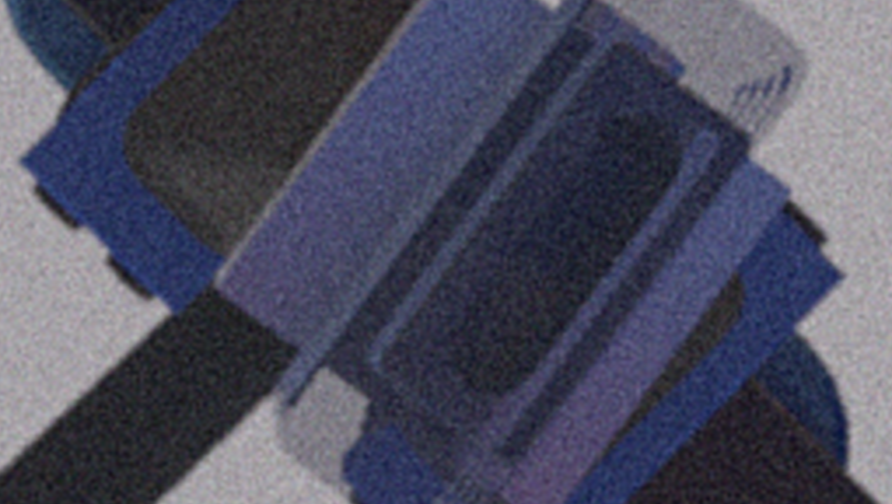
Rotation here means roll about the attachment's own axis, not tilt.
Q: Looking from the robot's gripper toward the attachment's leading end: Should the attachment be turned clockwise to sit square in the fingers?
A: No
